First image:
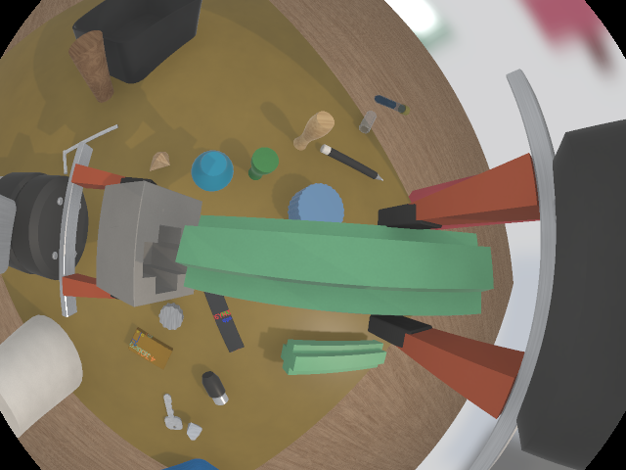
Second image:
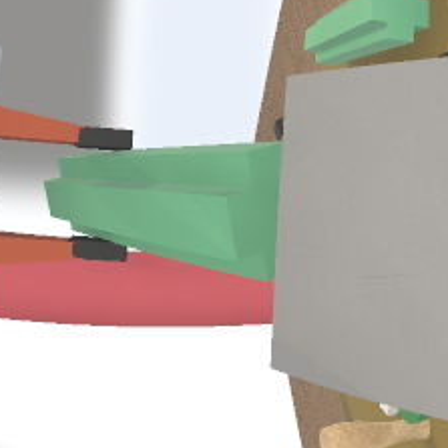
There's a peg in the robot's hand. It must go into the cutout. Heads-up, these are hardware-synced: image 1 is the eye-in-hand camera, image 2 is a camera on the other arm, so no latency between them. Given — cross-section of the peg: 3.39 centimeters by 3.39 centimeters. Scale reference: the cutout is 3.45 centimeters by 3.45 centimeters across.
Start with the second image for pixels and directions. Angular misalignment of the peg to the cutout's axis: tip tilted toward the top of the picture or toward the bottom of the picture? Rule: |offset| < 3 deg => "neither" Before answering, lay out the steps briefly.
Tip at [279, 210]
50 mm back along its center line: [167, 200]
If it were straight, that would be at [164, 197]
The difference has a component of 2.5 px toward the bottom of the picture
At about 2.97 px/mm, that's 2.5 / 2.97 = 0.8 mm
Its rear end leans asin(0.8 / 50) = 1° that way, so its tip points toward the top of the picture
Answer: neither
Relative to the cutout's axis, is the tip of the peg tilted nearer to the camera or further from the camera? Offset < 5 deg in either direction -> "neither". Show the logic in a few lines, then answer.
Tip at [279, 210]
50 mm back along its center line: [167, 200]
If it were straight, that would be at [164, 197]
The difference has a component of 3.1 px further from the camera
At about 2.39 px/mm, that's 3.1 / 2.39 = 1.3 mm
Its rear end leans asin(1.3 / 50) = 1° that way, so its tip points nearer to the camera
Answer: neither
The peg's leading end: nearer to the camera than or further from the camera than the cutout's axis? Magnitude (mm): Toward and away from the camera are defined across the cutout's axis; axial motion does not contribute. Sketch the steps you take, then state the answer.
The second image: tip at [279, 210], cutout at [342, 192]
The first image: tip at [200, 254], cutout at [168, 259]
Let g be the gap along the axis, d the offset away from the second image's camera, and s the offset downward in the second image
s ≈ 5.4 mm
In the second image it looks 16.0 mm out along the axis: 0.85 g - 0.53 d + 0.02 s = 16.0
In the first image it looks 15.6 mm out along the axis: 0.7 g + 0.7 d - 0.14 s = 15.6
Solving: g = 20.5 mm, d = 2.9 mm
Answer: 2.9 mm further
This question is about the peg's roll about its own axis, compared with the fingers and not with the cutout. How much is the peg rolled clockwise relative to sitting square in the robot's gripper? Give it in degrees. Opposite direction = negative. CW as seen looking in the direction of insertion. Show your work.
Across its tip, its midline runs from [269, 145] to [288, 270]
Square in the fingers, that would run from [282, 145] to [276, 274]
So it's rolled about 16° clockwise
Answer: 16
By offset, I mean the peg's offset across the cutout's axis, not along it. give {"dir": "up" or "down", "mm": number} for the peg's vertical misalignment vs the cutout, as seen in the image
{"dir": "down", "mm": 5.4}
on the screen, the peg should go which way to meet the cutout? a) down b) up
b
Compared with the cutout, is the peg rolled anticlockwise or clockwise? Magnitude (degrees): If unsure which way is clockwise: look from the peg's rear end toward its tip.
16 deg clockwise
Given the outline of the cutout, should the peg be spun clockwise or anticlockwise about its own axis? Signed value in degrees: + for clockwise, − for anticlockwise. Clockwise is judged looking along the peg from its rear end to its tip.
-16
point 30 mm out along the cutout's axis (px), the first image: [212, 269]
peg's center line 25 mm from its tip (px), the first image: [246, 260]
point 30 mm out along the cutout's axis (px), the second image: [246, 187]
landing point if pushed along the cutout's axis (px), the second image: [347, 216]
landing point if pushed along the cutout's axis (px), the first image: [172, 249]
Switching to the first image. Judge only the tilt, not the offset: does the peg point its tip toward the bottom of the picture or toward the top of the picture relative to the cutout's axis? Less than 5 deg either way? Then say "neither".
neither
